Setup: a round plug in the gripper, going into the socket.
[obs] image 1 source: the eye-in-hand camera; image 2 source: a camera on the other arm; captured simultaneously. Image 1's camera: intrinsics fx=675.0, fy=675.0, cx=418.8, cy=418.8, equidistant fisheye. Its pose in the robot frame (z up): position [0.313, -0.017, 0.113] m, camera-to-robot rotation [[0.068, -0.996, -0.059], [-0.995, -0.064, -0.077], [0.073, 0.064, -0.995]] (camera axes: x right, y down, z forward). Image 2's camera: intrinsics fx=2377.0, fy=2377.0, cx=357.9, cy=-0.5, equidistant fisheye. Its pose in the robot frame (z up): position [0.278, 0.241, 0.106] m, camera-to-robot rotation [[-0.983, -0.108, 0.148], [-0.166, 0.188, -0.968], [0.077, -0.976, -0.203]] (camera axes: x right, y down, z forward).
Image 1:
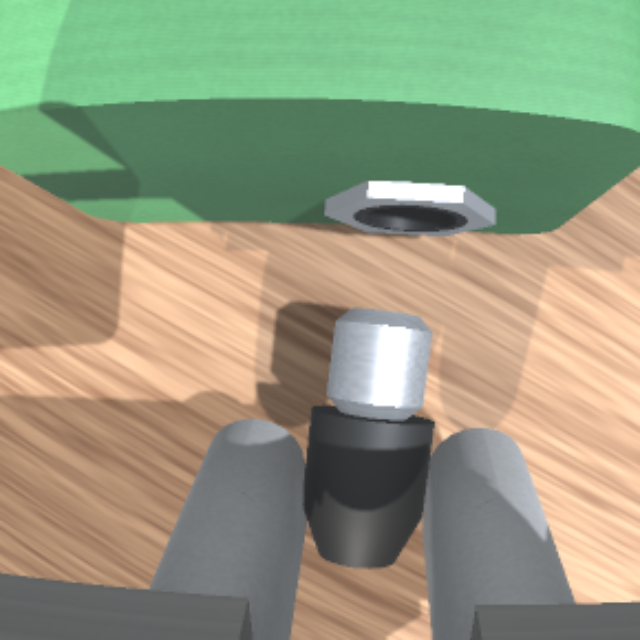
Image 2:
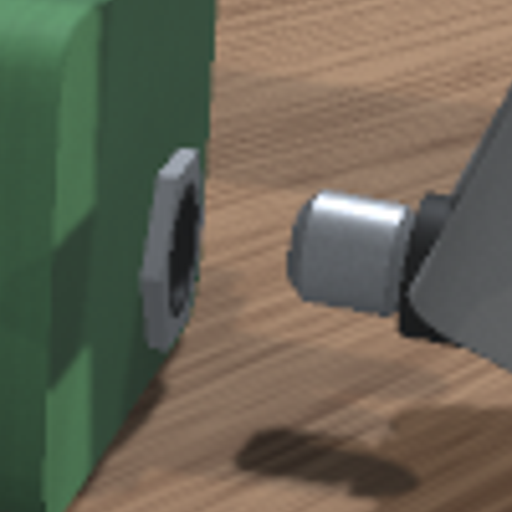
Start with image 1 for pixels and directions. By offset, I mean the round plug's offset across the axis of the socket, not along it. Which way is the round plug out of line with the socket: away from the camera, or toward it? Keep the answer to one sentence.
It is out of line toward the camera.

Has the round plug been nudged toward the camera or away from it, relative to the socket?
Toward it

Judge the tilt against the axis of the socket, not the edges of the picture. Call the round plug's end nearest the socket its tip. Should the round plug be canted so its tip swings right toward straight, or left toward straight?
Left

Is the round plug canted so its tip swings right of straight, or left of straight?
Right

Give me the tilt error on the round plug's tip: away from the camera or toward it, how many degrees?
Toward the camera, 2.5°

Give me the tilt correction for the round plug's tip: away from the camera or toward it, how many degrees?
Away from the camera, 2.5°

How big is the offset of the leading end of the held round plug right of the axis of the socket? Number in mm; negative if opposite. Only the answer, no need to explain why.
-2.8
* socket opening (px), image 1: (410, 219)
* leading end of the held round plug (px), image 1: (385, 312)
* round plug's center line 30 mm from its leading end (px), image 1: (360, 527)
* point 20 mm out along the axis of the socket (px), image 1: (404, 358)
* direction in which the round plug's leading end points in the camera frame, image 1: [0.13, -0.99, -0.10]
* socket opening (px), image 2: (183, 249)
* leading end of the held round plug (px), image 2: (297, 242)
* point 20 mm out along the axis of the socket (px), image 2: (349, 269)
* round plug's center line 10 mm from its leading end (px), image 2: (381, 258)
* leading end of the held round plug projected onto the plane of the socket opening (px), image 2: (179, 228)
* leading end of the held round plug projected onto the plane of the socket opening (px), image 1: (390, 212)
